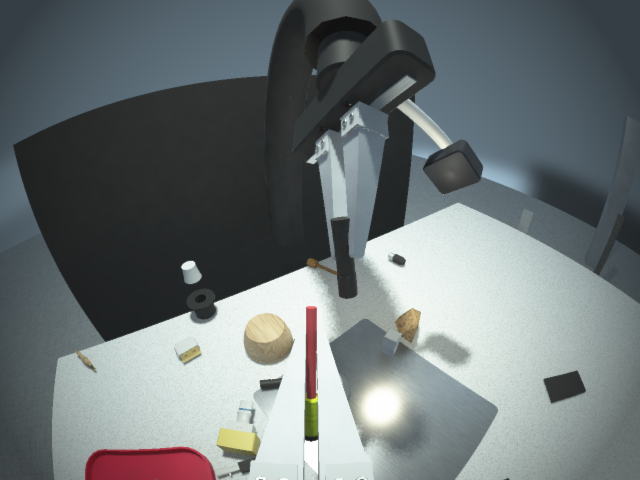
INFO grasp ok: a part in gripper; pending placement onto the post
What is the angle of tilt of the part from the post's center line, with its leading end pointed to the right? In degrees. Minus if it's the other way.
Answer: 6
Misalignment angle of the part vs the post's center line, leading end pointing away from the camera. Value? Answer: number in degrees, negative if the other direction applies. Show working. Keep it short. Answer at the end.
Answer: If it were straight, the part would be seen about 79° from end-on
It's seen about 64° from end-on
Its rear end leans 79 - 64 = 15° nearer to the camera, so its leading end points further from the camera
Final answer: 15
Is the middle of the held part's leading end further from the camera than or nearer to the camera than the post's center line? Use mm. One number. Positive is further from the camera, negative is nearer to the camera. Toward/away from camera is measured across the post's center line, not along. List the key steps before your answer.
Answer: Leading end at [348, 294], post at [311, 307]
Gap along the axis ≈ 1.7 mm
Pushed straight on, it lands at [348, 297]
Its miss has a component of 10.0 px further from the camera
Scale that way ≈ 0.37 px/mm
Offset = 10.0 / 0.37 = 27.0 mm
Final answer: 27.0
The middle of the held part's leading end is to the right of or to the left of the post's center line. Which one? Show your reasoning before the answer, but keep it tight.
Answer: Leading end at [348, 294], post at [311, 307]
Gap along the axis ≈ 1.7 mm
Pushed straight on, it lands at [348, 297]
Its miss has a component of 36.7 px to the right
Scale that way ≈ 1.72 px/mm
Offset = 36.7 / 1.72 = 21.3 mm
Final answer: Right
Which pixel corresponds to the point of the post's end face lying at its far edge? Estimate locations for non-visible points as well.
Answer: [311, 305]
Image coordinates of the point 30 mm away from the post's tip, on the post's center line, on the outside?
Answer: [311, 251]
